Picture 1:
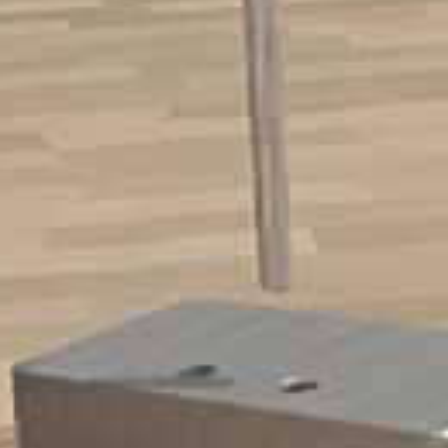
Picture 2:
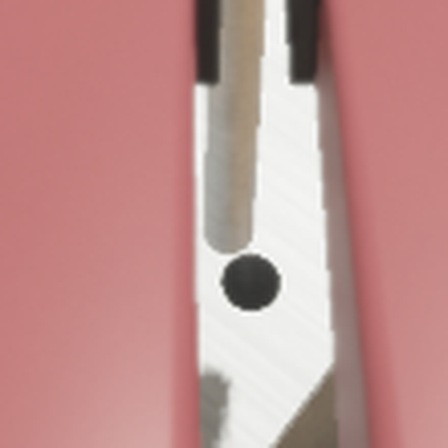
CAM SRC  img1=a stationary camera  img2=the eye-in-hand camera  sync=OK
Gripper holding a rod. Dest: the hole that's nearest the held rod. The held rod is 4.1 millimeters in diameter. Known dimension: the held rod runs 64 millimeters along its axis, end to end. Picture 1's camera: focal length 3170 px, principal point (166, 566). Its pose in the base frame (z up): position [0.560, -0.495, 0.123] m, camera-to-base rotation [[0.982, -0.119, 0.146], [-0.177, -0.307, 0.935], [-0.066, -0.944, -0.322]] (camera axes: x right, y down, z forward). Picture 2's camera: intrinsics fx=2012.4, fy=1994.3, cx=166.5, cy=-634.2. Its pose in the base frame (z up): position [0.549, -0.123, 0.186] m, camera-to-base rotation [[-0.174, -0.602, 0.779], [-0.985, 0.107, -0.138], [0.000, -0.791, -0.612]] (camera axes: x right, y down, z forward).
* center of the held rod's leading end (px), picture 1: (276, 290)
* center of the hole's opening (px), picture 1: (298, 386)
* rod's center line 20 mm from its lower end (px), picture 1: (266, 120)
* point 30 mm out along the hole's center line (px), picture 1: (284, 132)
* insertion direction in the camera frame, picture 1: [0.07, 0.94, 0.32]
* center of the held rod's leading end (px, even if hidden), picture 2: (227, 234)
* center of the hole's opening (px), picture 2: (250, 282)
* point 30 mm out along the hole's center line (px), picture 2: (261, 78)
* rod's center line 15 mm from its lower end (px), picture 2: (232, 130)
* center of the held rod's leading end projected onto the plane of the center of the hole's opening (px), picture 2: (225, 304)
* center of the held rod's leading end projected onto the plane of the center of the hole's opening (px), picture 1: (281, 382)
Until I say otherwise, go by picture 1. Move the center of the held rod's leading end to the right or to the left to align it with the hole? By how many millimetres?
2.0 mm right
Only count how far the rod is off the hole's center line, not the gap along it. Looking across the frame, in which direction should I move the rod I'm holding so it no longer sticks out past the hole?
To the right.
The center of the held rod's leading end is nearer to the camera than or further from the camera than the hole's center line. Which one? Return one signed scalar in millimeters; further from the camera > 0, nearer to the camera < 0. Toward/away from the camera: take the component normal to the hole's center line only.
2.1
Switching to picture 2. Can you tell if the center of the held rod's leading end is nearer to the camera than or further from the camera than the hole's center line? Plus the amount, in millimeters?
2.1 mm nearer
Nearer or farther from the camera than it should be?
nearer
